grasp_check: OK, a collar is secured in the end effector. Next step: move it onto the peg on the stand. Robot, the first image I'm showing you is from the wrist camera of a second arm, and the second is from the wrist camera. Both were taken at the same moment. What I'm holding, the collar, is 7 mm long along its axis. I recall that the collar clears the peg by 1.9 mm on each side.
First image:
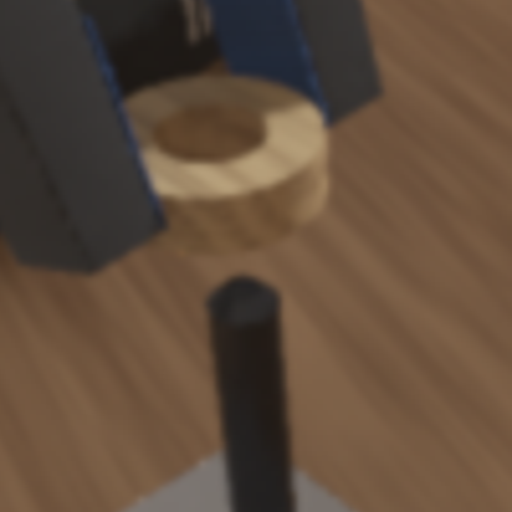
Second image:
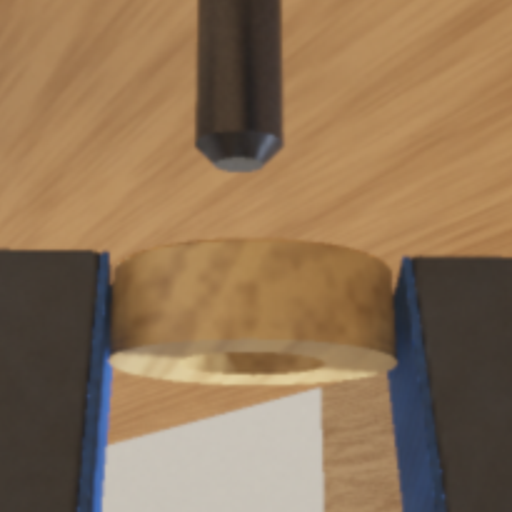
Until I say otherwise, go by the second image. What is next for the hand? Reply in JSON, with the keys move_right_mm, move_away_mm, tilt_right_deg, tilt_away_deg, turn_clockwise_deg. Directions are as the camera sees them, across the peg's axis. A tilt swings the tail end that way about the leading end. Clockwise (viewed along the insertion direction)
{"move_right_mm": -1.2, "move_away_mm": 3.5, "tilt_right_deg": 0, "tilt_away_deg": 0, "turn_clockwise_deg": 0}
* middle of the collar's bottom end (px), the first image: [216, 192]
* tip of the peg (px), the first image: [242, 287]
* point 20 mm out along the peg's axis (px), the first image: [227, 131]
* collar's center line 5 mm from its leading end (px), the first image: [212, 153]
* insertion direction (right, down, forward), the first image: [-0.02, 0.76, 0.65]
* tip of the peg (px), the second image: [239, 165]
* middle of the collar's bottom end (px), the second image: [252, 271]
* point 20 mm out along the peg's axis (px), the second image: [238, 396]
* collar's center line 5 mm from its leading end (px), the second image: [252, 332]
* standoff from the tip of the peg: 10 mm
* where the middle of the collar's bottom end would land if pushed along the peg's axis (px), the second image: [251, 153]
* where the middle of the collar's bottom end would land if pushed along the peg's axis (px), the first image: [224, 270]
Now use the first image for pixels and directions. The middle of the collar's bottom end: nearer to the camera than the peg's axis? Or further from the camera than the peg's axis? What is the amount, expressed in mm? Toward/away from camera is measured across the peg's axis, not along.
further, 3 mm
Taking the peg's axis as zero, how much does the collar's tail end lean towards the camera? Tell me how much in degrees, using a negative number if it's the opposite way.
0.0
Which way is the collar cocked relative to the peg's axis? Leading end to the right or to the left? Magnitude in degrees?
0.0 degrees
